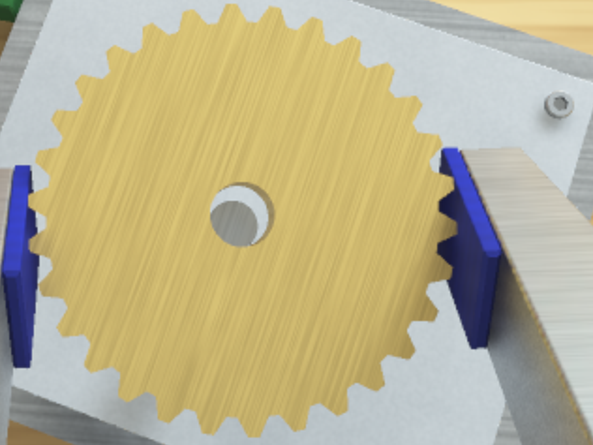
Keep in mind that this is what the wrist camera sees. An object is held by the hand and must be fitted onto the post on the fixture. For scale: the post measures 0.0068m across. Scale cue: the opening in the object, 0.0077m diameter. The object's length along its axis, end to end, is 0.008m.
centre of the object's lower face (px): [237, 216]
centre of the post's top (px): [232, 225]
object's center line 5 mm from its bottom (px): [240, 215]
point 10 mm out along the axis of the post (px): [234, 219]
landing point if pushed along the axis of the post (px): [234, 224]
